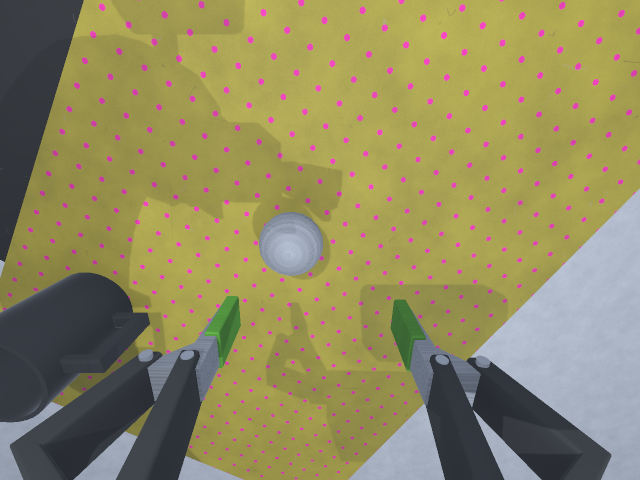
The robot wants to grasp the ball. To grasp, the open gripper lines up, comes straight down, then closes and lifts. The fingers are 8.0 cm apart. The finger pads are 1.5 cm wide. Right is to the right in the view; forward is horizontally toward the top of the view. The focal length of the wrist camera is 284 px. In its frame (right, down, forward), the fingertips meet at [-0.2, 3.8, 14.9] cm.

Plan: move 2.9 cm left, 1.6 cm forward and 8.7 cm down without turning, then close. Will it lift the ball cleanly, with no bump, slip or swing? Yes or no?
Yes
